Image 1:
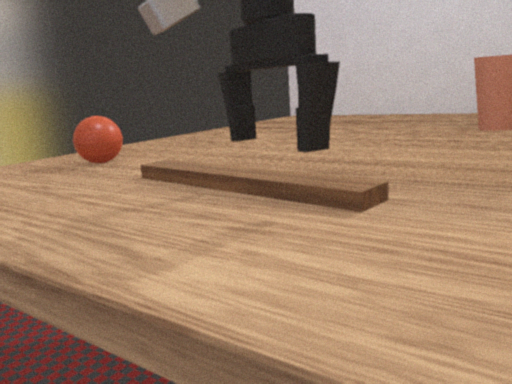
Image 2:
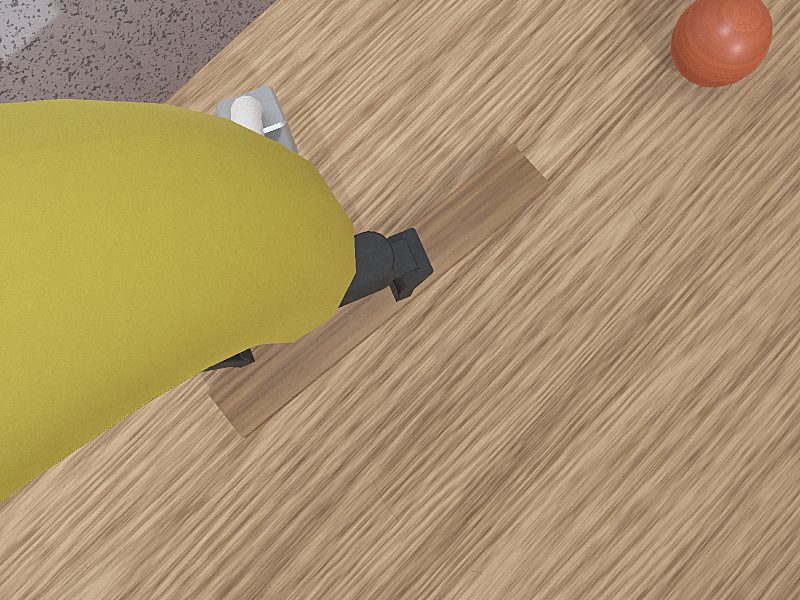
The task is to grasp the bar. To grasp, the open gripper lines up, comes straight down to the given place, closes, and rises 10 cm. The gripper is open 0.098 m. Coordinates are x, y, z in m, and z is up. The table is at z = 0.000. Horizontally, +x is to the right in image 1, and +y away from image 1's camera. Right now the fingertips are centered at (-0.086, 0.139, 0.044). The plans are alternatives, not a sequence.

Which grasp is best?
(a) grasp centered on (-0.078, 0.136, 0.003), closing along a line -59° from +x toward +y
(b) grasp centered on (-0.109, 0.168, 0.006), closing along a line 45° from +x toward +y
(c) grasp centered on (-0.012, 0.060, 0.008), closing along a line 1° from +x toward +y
(b)
